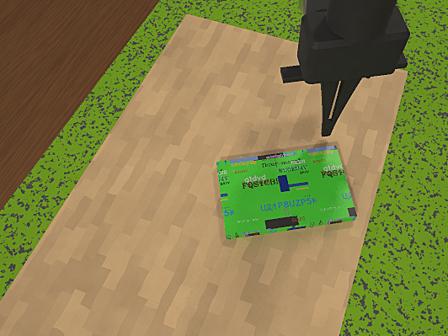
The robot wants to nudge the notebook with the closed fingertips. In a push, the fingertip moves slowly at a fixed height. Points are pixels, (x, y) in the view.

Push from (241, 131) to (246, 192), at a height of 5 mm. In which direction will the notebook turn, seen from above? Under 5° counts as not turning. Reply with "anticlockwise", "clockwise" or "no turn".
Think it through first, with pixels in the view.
In the view, it goes mostly down.
The center of mass is at (283, 190).
The push's line passes left of the center of mass.
Pushing down, left of the center of mass, turns it counterclockwise.
Answer: anticlockwise
